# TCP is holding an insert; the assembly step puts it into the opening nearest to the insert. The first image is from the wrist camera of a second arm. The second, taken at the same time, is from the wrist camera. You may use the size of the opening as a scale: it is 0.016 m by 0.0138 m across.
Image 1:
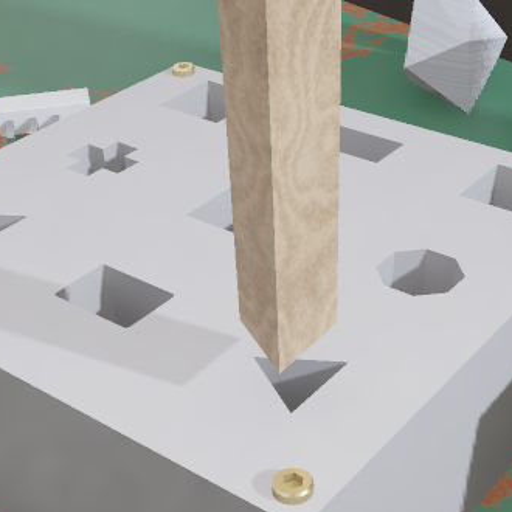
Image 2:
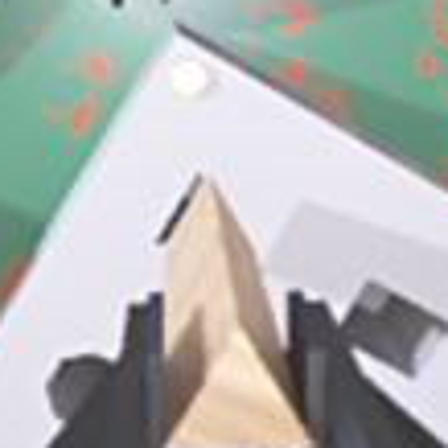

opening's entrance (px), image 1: (297, 376)
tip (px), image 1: (285, 337)
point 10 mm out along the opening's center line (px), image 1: (296, 326)
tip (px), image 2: (208, 222)
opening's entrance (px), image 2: (197, 220)
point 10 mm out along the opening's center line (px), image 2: (199, 232)
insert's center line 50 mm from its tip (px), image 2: (221, 303)
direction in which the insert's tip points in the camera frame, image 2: [0.02, 0.00, 1.00]
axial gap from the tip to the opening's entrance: 8.7 mm
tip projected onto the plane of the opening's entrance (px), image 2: (207, 212)
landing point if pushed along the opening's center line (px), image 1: (286, 381)

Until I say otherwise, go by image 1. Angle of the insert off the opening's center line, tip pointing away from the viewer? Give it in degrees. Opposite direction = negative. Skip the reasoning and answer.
0

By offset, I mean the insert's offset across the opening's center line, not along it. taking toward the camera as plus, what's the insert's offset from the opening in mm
+1.2 mm

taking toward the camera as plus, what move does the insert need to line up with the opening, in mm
-1.2 mm

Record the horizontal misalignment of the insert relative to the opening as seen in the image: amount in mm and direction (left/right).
1.8 mm left

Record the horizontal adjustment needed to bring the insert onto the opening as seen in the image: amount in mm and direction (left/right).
1.8 mm right
